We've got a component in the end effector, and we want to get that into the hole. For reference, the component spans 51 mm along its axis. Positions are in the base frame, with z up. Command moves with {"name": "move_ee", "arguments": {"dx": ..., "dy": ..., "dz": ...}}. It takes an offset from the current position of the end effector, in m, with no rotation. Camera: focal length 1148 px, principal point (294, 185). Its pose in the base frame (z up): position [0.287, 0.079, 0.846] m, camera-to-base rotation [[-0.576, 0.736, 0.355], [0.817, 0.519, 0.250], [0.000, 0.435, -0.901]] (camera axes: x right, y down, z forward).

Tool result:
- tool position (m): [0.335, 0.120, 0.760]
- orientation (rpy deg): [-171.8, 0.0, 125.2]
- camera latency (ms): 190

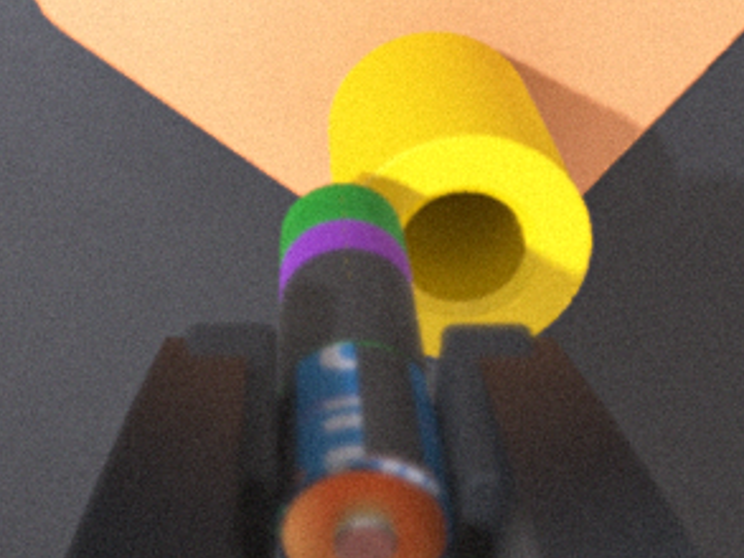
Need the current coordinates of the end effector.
[0.335, 0.120, 0.760]
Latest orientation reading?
[-171.8, 0.0, 125.2]
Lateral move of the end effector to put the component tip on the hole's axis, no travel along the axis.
{"name": "move_ee", "arguments": {"dx": -0.004, "dy": 0.016, "dz": 0.000}}
